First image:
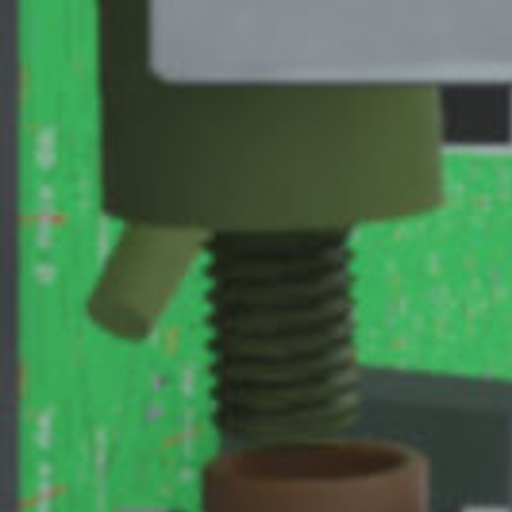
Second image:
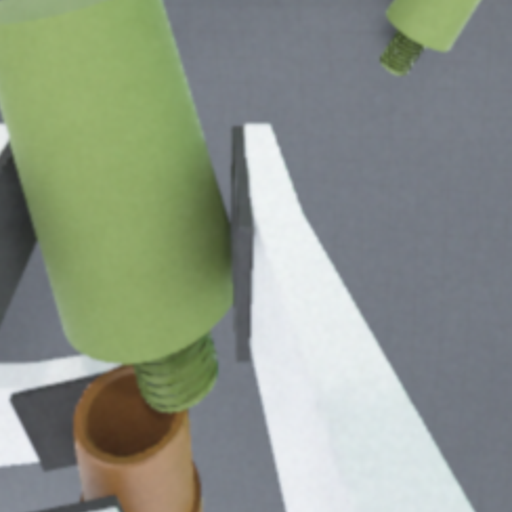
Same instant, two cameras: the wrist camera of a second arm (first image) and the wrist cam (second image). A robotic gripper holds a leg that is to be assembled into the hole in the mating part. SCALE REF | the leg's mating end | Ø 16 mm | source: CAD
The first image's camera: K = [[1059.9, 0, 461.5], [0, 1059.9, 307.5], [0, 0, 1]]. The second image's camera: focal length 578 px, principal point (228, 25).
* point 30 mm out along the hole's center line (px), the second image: (117, 279)
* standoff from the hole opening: 2 mm
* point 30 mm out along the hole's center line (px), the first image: (312, 147)
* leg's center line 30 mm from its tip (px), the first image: (274, 129)

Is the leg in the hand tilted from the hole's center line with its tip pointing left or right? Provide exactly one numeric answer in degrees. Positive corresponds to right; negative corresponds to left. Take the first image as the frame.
+1.5
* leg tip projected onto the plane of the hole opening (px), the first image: (286, 441)
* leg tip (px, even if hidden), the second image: (180, 376)

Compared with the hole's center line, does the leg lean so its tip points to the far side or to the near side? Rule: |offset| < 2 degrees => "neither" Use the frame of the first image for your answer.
far side

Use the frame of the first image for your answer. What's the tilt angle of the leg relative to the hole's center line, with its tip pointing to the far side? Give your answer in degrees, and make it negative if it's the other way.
+9.5
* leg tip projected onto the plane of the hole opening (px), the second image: (181, 385)
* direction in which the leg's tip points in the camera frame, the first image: [0.00, 0.97, 0.23]
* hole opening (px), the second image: (131, 408)
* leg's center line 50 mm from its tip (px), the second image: (115, 156)
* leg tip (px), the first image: (285, 418)
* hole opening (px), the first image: (315, 460)
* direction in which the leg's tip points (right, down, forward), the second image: [0.20, 0.93, 0.30]

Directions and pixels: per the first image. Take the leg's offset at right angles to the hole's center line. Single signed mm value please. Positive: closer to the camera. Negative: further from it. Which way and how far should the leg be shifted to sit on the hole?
10

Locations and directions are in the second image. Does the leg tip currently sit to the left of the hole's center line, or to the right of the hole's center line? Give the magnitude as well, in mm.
right, 10 mm

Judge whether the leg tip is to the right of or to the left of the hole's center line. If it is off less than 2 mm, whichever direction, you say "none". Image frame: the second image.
right
